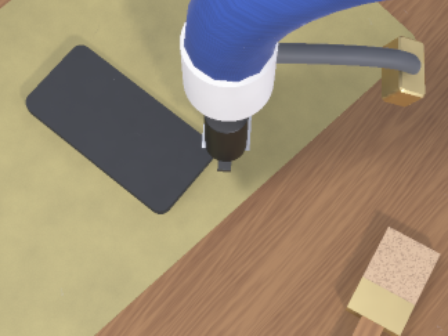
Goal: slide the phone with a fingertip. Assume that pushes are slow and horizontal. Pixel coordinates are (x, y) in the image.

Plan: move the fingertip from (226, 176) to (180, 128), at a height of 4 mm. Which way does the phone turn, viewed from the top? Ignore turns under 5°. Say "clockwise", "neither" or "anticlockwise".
anticlockwise
